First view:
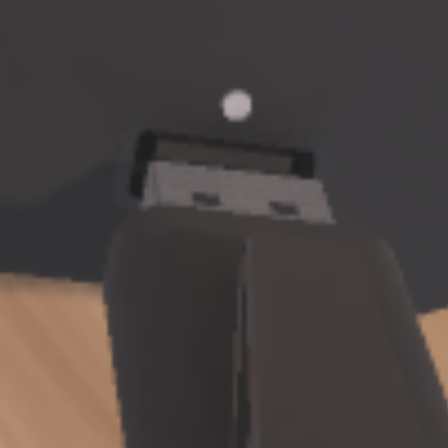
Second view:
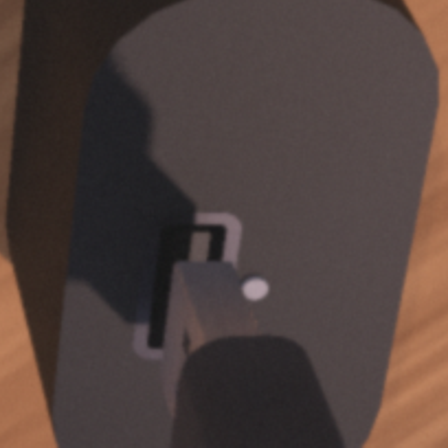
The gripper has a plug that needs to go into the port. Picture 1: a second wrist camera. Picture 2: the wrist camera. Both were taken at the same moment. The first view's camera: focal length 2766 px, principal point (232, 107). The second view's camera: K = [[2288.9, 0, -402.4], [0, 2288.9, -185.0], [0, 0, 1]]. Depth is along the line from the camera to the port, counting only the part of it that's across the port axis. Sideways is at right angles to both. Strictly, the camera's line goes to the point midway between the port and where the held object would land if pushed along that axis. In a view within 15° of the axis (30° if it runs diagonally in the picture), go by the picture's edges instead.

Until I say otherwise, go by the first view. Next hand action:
It's lined up and straight, so slide it straight in.
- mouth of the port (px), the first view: (222, 174)
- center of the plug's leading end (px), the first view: (230, 198)
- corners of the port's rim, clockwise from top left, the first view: (139, 129), (318, 151), (304, 218), (126, 196)
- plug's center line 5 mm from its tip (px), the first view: (238, 230)
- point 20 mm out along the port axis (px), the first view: (254, 308)
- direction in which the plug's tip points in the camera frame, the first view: [-0.11, -0.39, 0.91]
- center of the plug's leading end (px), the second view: (194, 319)
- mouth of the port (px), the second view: (186, 287)
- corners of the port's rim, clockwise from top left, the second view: (161, 224), (228, 223), (210, 348), (145, 348)
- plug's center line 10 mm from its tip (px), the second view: (226, 409)
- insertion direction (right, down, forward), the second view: [0.00, -0.48, 0.88]
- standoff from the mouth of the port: 3.6 mm
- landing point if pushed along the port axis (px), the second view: (184, 288)
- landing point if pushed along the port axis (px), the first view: (224, 176)
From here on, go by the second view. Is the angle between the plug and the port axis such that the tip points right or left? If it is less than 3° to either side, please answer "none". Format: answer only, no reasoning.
none
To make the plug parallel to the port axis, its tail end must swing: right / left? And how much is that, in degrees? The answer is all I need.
left, 1°
